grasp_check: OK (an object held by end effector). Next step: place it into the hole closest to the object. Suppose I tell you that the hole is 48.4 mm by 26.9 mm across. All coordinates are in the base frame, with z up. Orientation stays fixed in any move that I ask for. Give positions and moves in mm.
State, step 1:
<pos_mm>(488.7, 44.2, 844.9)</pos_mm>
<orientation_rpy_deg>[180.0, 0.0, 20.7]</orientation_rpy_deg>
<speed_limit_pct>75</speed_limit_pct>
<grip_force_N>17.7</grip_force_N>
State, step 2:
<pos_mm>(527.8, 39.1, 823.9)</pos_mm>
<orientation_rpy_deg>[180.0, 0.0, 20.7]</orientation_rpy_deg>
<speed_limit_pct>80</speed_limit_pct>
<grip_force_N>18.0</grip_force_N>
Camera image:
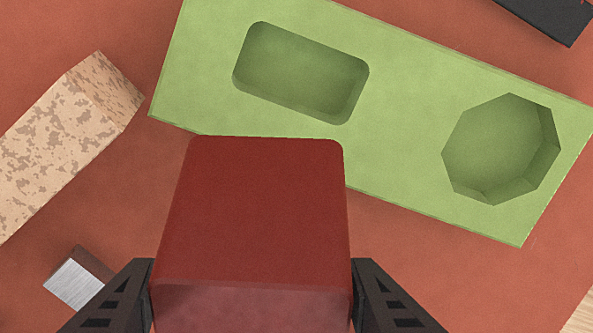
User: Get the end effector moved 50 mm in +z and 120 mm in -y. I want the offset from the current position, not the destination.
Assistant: (0.0, -120.0, 50.0)

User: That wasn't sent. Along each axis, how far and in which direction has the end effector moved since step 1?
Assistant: (39.1, -5.1, -21.0)

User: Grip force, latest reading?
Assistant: 18.0 N
